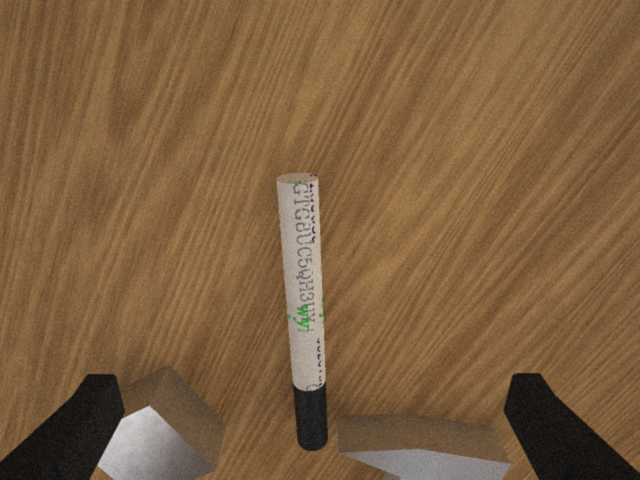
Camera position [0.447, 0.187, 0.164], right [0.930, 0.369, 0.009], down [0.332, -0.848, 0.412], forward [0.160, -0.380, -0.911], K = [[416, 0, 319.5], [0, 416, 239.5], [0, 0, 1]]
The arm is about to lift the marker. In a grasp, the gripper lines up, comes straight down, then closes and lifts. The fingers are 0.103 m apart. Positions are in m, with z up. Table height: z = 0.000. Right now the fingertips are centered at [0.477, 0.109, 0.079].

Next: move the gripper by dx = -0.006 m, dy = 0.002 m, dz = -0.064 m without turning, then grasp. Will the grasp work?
No
